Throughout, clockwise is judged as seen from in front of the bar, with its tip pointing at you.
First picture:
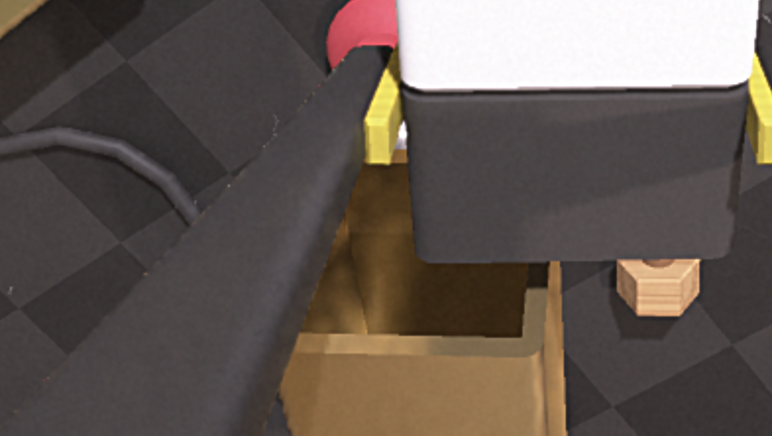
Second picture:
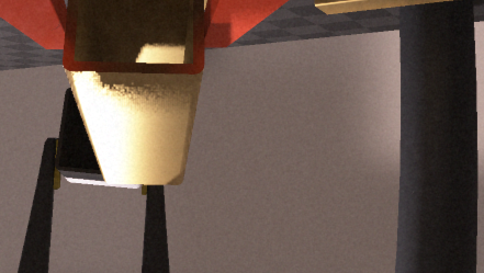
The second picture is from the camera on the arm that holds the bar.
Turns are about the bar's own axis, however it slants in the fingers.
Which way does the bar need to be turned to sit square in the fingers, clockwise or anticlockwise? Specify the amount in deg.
3° clockwise
